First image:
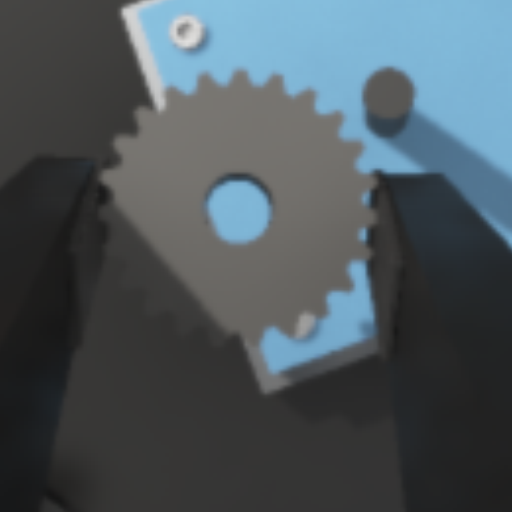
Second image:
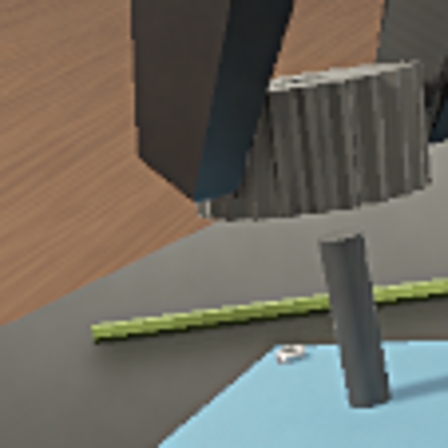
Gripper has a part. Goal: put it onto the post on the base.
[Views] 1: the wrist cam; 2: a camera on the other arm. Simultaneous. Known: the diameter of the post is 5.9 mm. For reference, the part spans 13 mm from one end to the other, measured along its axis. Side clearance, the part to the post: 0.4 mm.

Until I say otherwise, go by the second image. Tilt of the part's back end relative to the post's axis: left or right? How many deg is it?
right, 4°
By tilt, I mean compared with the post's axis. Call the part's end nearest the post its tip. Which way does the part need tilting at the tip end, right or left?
Right
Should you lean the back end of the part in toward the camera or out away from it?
toward
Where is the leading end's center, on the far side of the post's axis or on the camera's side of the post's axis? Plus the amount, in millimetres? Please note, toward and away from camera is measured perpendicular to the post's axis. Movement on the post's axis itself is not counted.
camera's side, 21 mm
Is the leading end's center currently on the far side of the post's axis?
no
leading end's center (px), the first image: (238, 212)
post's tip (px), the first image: (389, 93)
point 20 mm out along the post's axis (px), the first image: (392, 66)
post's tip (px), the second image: (339, 234)
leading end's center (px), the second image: (312, 198)
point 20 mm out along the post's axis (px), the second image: (311, 80)
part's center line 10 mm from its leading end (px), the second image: (302, 108)
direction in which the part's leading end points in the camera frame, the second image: [0.15, 0.94, 0.30]
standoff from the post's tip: 10 mm
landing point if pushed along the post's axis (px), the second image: (327, 280)
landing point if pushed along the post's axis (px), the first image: (247, 214)
